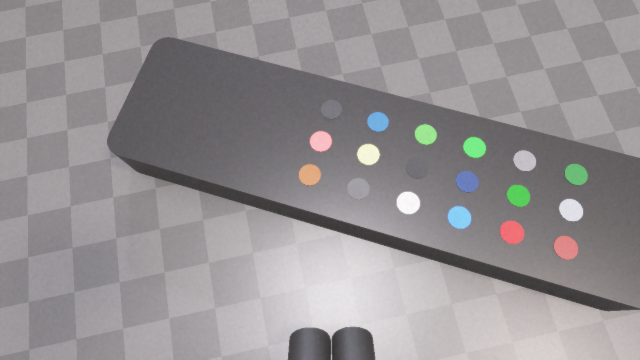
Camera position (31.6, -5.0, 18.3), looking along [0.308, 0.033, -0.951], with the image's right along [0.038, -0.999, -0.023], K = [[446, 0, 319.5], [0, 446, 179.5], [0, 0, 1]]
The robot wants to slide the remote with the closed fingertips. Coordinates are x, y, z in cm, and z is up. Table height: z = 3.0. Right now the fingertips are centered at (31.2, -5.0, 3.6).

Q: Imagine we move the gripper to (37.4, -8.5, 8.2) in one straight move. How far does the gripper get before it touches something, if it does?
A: All the way

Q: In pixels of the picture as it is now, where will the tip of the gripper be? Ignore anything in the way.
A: (476, 86)
